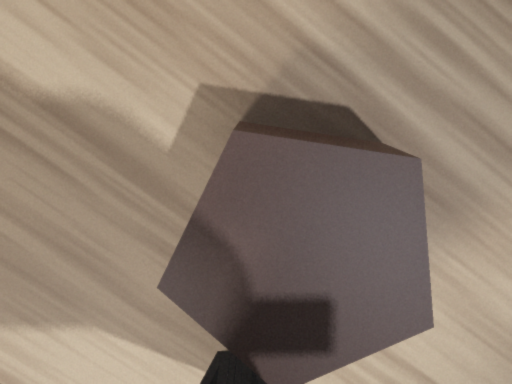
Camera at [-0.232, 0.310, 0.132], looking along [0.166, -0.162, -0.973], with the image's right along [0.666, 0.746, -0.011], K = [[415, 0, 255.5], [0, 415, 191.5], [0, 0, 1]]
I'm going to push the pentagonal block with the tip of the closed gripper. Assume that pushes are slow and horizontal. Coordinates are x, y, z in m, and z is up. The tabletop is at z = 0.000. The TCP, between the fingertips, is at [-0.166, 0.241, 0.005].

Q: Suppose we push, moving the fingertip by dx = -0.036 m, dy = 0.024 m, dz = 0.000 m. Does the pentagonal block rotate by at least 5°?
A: Yes.
